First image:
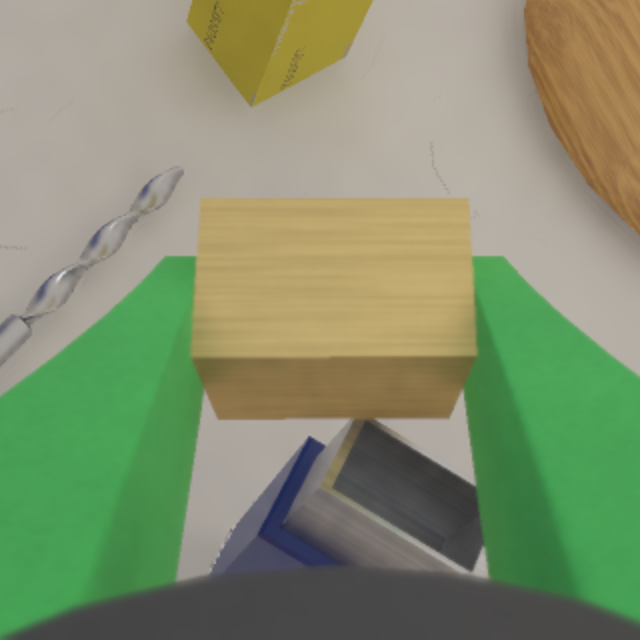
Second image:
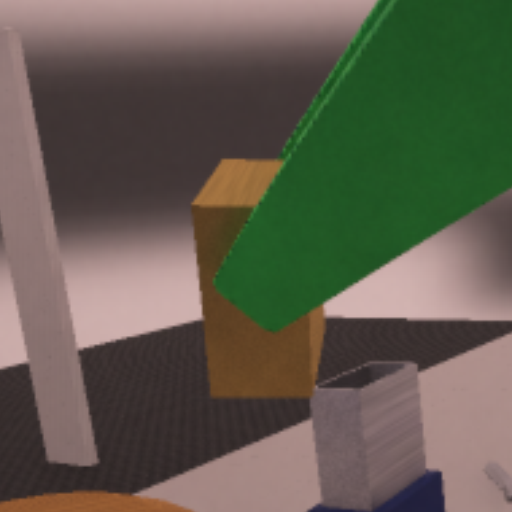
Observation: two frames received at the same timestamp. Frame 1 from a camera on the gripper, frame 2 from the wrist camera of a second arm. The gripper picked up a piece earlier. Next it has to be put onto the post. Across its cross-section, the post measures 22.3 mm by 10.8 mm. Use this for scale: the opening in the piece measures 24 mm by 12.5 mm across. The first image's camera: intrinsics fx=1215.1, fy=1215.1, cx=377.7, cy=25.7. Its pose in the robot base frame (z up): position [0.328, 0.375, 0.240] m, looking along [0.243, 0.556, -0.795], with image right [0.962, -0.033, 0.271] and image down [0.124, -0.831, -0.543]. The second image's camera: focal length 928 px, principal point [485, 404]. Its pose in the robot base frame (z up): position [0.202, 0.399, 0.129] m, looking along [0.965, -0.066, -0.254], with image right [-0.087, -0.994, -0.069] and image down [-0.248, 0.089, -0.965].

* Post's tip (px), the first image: [417, 494]
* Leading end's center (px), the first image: [334, 351]
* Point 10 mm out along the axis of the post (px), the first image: [443, 474]
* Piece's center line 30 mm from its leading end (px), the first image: [334, 279]
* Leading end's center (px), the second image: [272, 361]
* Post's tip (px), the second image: [364, 375]
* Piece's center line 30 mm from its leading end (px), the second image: [261, 192]
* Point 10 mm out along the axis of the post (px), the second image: [359, 323]
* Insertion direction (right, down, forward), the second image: [0.07, 0.96, 0.25]
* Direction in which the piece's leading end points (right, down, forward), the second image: [-0.05, 0.88, 0.47]
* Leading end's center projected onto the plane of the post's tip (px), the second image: [277, 397]
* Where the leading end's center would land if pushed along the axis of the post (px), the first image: [322, 368]
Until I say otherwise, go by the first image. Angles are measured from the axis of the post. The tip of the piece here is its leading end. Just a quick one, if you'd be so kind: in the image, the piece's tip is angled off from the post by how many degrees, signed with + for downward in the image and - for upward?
-6°
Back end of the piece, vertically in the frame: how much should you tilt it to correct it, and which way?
6°, up
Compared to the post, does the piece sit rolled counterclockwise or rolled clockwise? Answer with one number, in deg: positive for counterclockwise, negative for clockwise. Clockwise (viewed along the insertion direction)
28
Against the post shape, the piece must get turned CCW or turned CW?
CW
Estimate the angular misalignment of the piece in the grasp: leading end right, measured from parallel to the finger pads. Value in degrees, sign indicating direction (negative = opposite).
0
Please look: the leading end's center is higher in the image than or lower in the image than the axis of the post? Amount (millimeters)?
Higher, 15 mm
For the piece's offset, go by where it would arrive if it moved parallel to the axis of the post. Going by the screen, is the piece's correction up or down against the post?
The correction is down on the screen.
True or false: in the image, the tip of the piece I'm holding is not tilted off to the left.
True
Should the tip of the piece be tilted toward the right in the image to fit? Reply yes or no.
no
